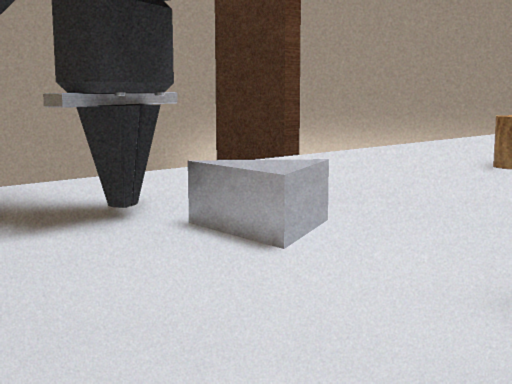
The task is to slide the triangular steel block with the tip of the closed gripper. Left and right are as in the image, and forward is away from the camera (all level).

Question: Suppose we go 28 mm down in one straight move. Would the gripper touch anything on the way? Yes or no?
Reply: Yes
